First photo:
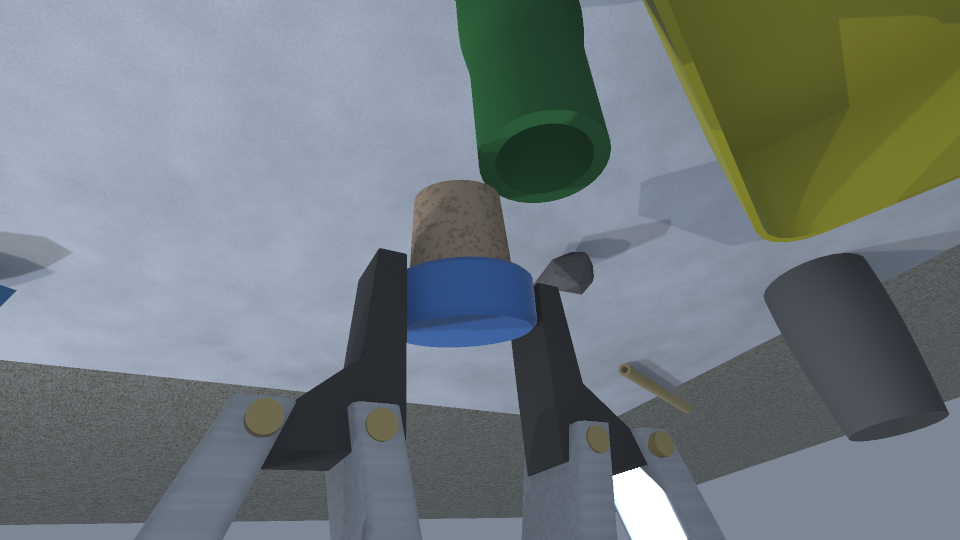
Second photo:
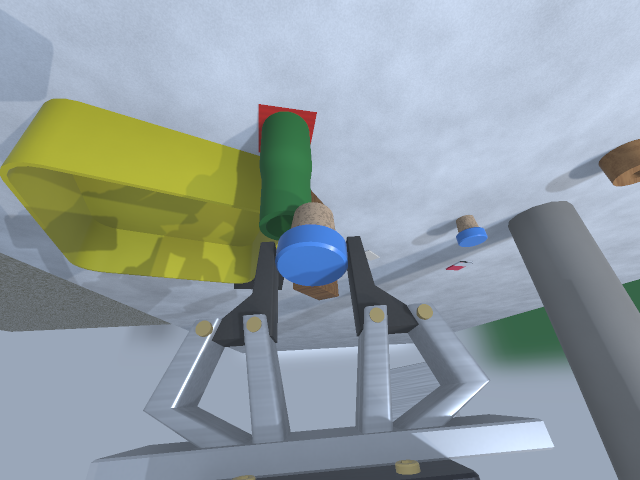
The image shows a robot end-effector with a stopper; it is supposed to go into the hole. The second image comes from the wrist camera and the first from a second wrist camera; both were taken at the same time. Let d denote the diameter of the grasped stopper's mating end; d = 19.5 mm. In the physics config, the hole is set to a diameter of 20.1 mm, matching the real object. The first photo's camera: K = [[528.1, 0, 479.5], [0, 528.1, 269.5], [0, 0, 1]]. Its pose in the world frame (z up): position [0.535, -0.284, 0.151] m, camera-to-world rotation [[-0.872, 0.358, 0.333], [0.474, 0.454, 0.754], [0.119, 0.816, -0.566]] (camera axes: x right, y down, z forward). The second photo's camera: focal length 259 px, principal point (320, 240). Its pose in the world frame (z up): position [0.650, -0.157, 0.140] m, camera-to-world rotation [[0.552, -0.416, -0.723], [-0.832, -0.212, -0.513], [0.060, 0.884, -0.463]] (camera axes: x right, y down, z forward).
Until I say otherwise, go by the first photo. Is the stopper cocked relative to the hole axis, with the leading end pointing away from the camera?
no

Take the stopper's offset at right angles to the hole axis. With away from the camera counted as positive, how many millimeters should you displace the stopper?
-3.1 mm

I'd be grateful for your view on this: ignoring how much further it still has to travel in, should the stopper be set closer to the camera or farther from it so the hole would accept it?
closer

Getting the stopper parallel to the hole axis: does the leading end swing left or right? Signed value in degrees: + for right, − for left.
-2
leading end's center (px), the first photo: (457, 201)
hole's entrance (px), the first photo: (544, 161)
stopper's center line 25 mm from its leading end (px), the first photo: (463, 320)
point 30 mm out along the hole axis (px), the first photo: (568, 290)
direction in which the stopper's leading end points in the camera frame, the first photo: [-0.06, -0.94, 0.34]
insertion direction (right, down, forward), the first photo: [-0.07, -0.85, 0.52]
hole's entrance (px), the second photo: (286, 227)
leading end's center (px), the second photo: (313, 217)
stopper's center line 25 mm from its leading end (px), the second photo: (311, 262)
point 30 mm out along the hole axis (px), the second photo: (287, 284)
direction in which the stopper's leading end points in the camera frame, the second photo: [0.01, -0.74, 0.67]
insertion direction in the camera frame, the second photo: [-0.07, -0.85, 0.52]
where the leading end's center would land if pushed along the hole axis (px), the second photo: (313, 209)
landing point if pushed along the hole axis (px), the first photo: (456, 183)

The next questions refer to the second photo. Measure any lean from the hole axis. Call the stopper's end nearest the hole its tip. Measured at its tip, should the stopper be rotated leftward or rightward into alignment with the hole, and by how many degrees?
Leftward, 5°

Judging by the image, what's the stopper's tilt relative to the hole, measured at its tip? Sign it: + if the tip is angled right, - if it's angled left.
5°
